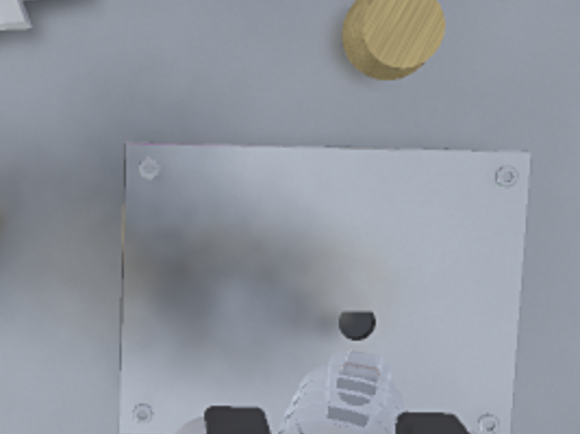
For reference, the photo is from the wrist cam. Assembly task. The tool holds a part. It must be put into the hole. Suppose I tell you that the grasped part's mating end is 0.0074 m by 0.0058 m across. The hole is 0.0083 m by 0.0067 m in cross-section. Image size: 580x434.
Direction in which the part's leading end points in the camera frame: [0.32, -0.19, 0.93]
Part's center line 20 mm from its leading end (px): x=354, y=391
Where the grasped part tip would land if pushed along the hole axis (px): x=344, y=341
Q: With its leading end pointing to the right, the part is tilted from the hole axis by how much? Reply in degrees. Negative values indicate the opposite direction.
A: 16
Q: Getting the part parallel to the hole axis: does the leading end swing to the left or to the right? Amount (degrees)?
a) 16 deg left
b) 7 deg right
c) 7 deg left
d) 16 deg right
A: a
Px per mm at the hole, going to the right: 4.5
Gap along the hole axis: 21.4 mm
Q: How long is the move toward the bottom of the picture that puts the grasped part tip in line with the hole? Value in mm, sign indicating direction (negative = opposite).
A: -4.4
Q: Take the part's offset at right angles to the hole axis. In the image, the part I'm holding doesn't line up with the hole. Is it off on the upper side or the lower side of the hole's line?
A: lower
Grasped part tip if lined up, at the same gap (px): x=378, y=341
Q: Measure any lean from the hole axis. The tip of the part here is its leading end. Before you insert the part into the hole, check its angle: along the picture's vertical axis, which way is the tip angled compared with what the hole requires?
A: Up
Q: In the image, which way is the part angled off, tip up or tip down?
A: Tip up
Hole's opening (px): x=357, y=322
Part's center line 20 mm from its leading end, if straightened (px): x=386, y=385
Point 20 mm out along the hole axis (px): x=376, y=340
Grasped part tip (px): x=364, y=362
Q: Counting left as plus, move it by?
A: -2.6 mm
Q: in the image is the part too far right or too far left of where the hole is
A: too far left
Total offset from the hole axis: 5.1 mm
